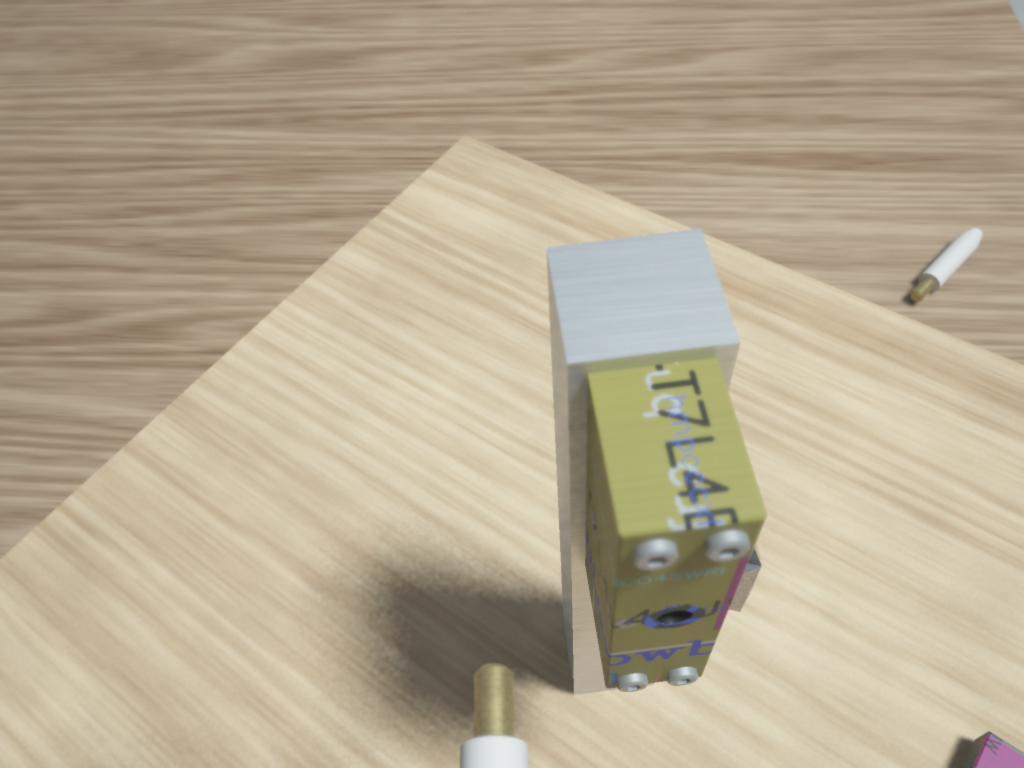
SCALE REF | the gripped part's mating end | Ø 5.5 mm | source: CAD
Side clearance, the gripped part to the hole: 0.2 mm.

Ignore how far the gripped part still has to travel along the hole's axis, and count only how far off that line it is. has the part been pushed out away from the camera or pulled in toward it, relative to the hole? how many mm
pulled in toward the camera, 14.0 mm
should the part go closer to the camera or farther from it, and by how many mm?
farther from the camera, 14.0 mm
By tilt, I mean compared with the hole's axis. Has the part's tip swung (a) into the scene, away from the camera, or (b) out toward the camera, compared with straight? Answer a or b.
a
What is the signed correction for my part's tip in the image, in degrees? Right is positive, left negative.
-4.1°
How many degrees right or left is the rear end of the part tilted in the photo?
4.1° left.
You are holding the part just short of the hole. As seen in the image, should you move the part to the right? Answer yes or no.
Yes
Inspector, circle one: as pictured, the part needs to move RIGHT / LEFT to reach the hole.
Right
